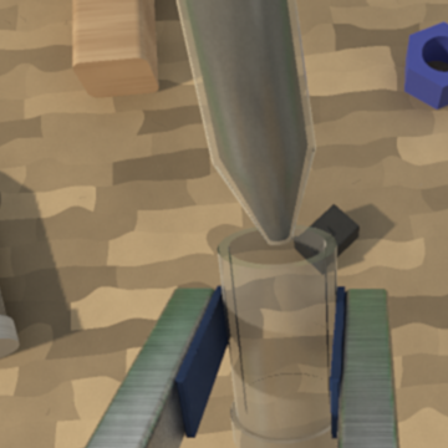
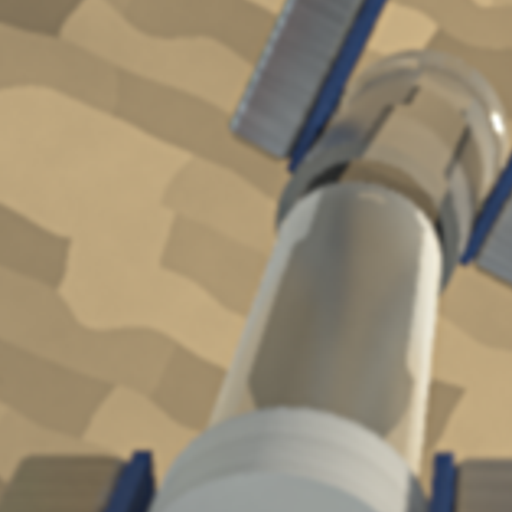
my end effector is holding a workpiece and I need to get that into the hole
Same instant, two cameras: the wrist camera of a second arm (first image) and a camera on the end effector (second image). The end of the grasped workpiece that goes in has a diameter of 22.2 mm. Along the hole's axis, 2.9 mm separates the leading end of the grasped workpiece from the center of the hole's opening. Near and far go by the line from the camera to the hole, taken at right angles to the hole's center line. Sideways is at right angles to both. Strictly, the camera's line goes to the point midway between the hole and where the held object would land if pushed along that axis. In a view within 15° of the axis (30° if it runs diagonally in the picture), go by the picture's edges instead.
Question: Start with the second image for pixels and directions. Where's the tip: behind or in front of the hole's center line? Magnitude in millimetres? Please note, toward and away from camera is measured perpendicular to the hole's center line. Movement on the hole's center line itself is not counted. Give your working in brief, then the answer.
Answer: The second image: tip at [369, 211], hole at [367, 235]
The first image: tip at [279, 240], hole at [277, 244]
Let g be the gap along the axis, d the offset away from the second image's camera, and s the offset to the right in the second image
s ≈ -1.5 mm
In the second image it looks -3.2 mm out along the axis: 0.37 g + 0.93 d + 0.01 s = -3.2
In the first image it looks 1.0 mm out along the axis: 0.93 g + 0.37 d + 0.07 s = 1.0
Solving: g = 3.0 mm, d = -4.6 mm
=> 4.6 mm in front
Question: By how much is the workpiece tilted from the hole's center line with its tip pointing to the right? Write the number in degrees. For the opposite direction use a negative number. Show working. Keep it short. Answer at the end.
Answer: Tip at [369, 211]
50 mm back along its center line: [335, 356]
If it were straight, that would be at [293, 342]
The difference has a component of 43.6 px to the right
At about 8.61 px/mm, that's 43.6 / 8.61 = 5.1 mm
Its tail end leans asin(5.1 / 50) = 6° that way, so its tip points to the left
=> -6
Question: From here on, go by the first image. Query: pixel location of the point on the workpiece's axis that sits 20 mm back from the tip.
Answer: [264, 153]
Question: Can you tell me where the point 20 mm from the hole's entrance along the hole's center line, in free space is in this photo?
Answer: [271, 160]
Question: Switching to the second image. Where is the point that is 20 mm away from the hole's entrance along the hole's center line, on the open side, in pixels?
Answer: [341, 282]
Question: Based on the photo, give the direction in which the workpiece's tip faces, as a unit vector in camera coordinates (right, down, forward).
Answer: [0.01, -0.47, 0.88]
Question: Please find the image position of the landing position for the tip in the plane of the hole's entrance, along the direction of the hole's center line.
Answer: [373, 205]
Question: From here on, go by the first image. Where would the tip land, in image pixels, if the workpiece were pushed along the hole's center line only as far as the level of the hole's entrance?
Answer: [280, 252]
